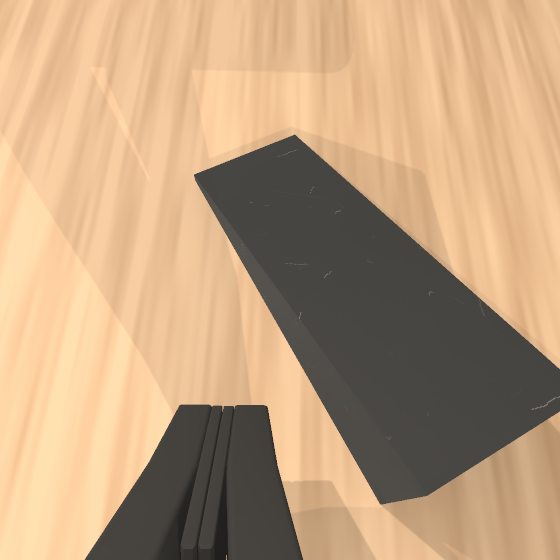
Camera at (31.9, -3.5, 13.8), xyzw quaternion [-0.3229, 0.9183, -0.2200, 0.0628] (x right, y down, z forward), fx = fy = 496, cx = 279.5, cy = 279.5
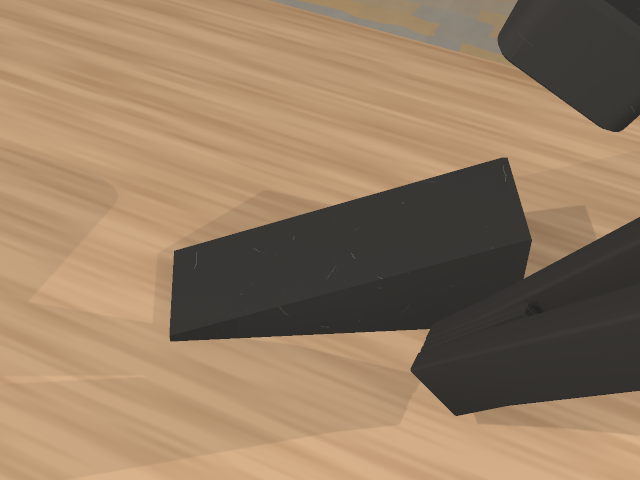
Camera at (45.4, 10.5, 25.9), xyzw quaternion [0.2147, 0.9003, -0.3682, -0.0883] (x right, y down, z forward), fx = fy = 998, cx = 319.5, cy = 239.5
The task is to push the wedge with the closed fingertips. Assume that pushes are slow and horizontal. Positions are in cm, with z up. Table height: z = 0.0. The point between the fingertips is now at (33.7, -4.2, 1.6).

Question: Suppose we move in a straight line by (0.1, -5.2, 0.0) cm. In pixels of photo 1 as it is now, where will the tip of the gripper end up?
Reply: (345, 288)

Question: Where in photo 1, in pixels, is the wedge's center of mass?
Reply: (367, 318)

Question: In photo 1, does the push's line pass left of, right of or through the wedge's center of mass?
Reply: Left of it

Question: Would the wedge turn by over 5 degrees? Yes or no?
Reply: Yes

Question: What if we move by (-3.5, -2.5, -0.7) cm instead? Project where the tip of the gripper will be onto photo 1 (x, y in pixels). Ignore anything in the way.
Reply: (399, 459)
